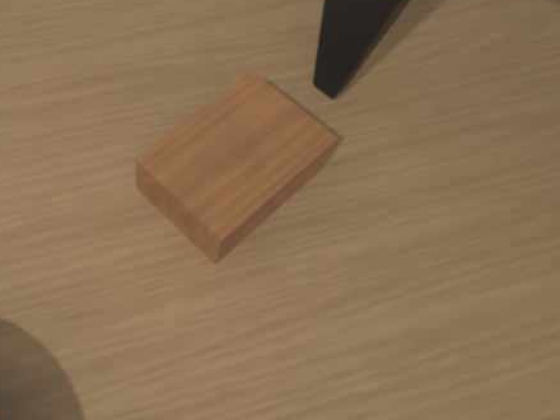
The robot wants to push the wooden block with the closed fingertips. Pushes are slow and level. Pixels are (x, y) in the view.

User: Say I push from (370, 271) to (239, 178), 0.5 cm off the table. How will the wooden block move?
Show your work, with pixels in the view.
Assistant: In the view, it goes mostly left.
The center of mass is at (233, 164). Projected to the push's height, it's at (232, 172).
The push's line passes through the center of mass.
Pushing left, through the center of mass, slides it with almost no turn.
Answer: It slides along with almost no turn.
